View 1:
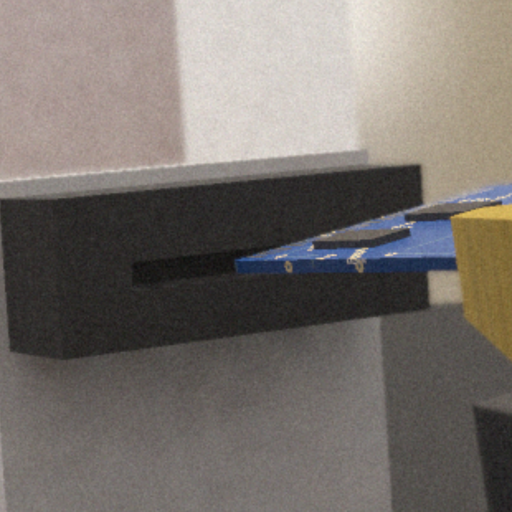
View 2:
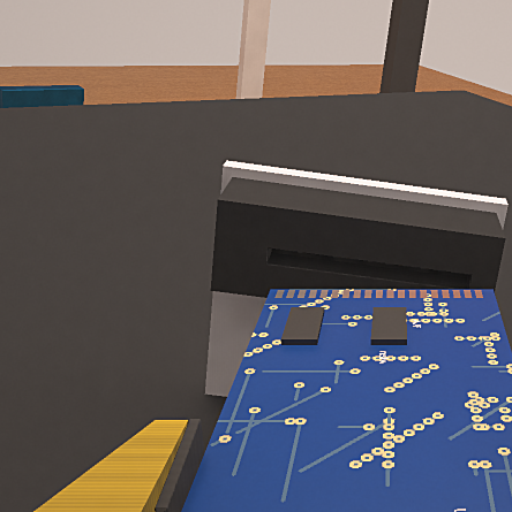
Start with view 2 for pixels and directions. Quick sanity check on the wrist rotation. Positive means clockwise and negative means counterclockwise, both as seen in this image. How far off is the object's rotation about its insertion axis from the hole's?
-8°

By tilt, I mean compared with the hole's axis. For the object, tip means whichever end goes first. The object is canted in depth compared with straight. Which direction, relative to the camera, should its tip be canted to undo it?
Toward the camera

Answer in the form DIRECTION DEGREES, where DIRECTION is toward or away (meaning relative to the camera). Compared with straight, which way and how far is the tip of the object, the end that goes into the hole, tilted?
away 3

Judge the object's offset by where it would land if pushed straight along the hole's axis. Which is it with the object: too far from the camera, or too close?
Too close to the camera, 4.3 mm.

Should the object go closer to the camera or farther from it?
Farther

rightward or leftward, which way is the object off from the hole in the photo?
rightward
